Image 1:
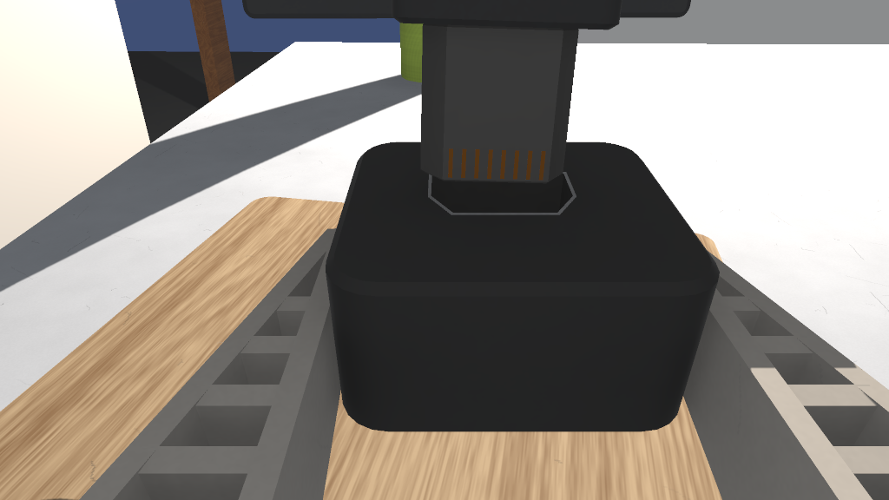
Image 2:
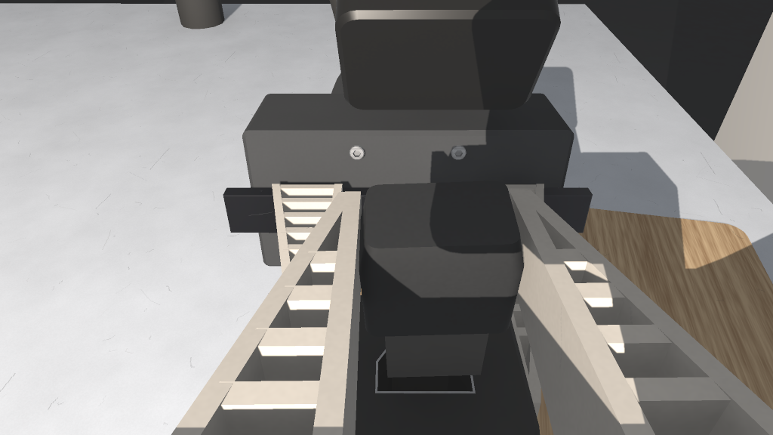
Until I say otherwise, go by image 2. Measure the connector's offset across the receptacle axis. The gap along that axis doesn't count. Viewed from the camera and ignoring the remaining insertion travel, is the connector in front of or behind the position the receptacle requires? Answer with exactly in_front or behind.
behind
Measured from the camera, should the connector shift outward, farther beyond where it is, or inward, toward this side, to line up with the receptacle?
Inward
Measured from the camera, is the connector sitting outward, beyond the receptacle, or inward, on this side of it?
Outward
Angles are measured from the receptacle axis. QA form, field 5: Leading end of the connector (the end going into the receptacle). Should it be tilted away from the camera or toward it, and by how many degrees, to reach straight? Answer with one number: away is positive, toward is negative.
-10°
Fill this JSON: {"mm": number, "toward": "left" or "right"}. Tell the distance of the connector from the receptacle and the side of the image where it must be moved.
{"mm": 1.5, "toward": "left"}
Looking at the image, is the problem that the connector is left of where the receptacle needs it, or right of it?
It's right of it.
